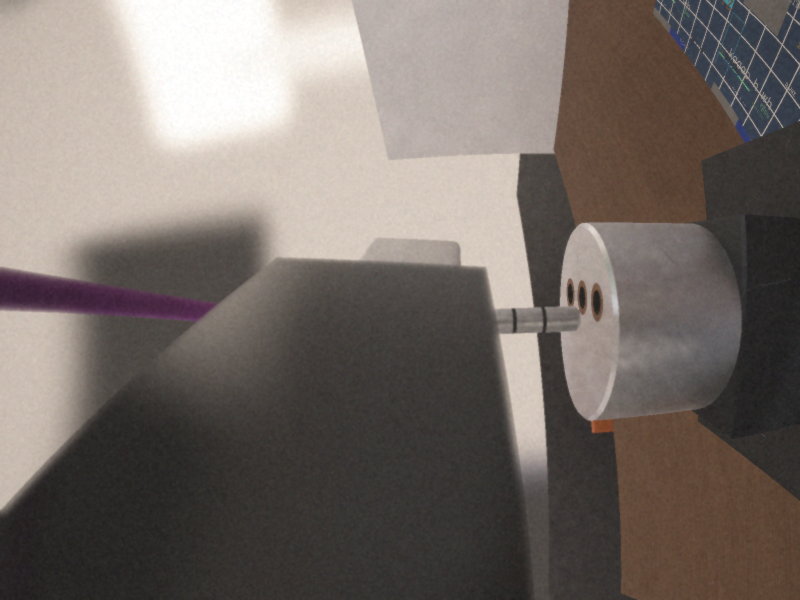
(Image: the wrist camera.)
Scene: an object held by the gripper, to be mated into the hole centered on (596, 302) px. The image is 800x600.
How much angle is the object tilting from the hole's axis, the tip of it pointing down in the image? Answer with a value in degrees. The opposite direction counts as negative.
0
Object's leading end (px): (578, 318)
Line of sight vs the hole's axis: 72 degrees
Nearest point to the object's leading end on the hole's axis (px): (569, 303)
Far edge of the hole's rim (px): (593, 302)
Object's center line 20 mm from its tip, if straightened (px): (501, 321)
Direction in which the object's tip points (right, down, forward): [0.99, -0.03, -0.15]
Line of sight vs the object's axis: 74 degrees
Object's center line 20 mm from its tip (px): (501, 321)

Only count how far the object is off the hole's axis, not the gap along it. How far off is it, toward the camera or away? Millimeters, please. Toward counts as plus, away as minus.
+9.2 mm

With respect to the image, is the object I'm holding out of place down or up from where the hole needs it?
down

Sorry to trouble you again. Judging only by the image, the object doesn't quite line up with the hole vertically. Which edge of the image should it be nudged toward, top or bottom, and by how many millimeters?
Top, 4.1 mm
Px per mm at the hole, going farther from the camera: 1.1
